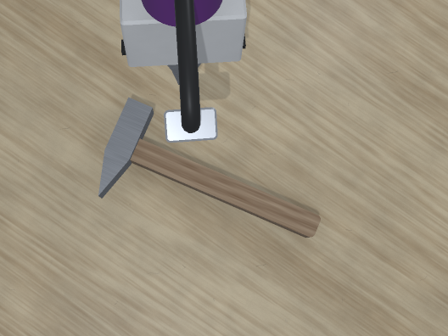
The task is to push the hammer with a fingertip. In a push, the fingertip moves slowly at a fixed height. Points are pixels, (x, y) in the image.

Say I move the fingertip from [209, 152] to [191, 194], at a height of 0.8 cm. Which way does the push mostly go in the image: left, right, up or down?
down

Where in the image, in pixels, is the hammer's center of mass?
[136, 147]

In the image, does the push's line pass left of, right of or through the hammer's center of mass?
Right of it

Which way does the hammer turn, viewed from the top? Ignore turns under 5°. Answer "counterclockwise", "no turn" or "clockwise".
clockwise
